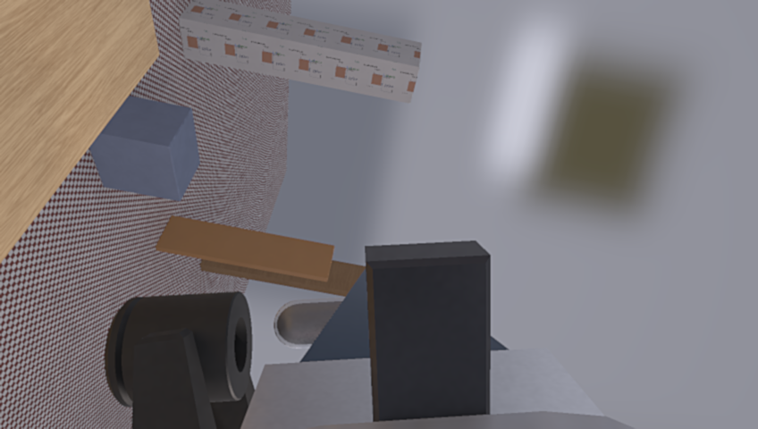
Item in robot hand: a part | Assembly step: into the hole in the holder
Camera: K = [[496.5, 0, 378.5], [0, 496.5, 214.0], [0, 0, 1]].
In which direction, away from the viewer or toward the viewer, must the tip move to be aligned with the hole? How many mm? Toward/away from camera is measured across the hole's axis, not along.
toward, 5 mm
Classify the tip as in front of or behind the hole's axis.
behind
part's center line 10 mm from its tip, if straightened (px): (310, 323)
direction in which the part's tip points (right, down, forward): [-1.00, 0.05, -0.04]
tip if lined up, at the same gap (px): (271, 342)
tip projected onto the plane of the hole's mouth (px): (245, 326)
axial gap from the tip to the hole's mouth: 8 mm
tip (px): (274, 325)
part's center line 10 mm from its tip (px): (310, 323)
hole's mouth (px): (241, 344)
